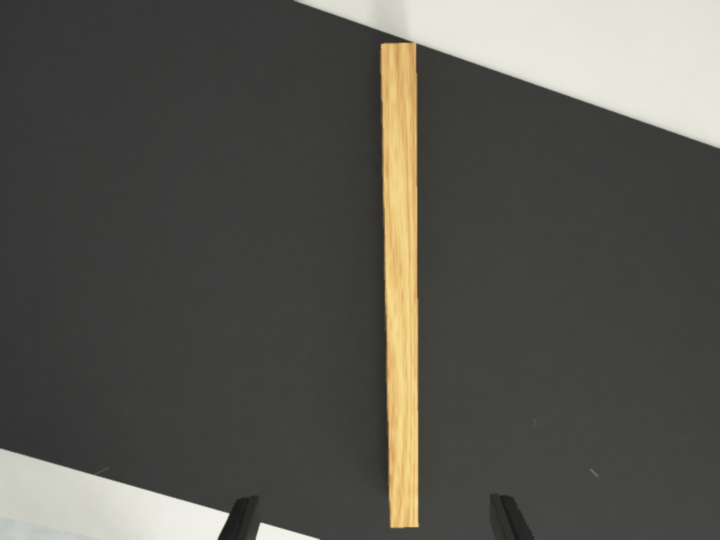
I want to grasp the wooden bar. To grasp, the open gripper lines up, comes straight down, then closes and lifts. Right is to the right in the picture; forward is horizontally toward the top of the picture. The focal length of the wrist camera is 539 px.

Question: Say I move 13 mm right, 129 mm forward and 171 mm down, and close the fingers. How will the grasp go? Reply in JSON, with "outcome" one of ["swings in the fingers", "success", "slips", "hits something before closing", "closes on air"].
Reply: {"outcome": "success"}

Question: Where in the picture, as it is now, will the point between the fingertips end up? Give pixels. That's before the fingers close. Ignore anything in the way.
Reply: (397, 70)

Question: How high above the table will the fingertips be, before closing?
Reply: 9 mm
